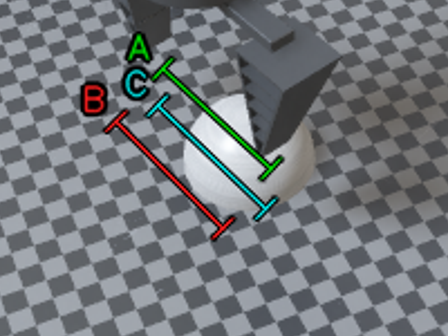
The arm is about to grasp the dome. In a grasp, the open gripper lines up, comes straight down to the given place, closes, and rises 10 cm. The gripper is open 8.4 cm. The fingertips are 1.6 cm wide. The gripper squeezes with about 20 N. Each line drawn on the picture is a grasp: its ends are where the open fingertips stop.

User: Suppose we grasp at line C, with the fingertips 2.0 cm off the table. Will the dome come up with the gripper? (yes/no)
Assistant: no
